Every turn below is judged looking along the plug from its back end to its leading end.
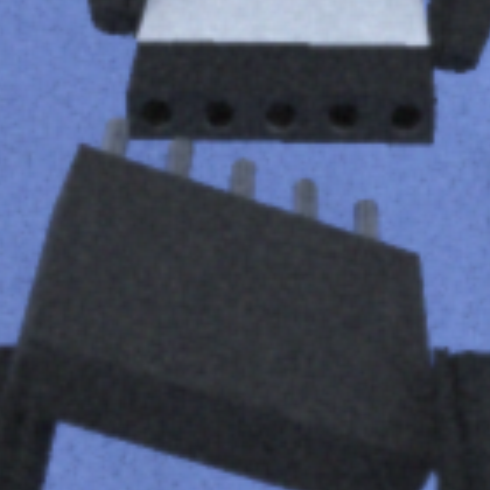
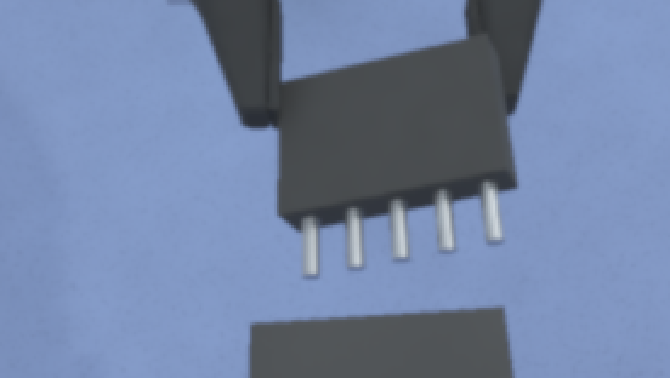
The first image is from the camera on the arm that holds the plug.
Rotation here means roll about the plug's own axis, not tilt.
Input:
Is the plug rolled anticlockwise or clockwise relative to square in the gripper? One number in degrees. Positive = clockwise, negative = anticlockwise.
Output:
20.6

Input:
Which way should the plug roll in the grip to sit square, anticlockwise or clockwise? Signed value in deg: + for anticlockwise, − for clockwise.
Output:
20.6
